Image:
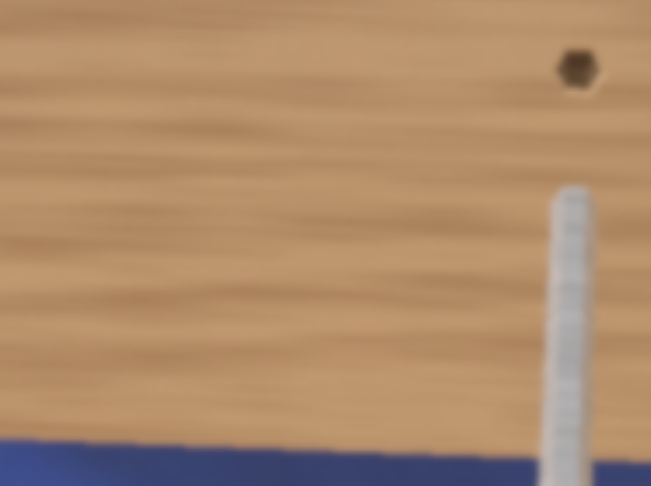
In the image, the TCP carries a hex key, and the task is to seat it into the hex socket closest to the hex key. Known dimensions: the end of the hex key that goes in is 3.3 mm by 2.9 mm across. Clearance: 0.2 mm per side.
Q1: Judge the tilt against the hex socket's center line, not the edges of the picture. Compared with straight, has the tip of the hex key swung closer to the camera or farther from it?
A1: closer
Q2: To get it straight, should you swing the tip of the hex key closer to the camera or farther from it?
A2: farther
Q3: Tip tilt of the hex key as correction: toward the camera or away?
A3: As correction, the tip should be tilted 3° away from the camera.
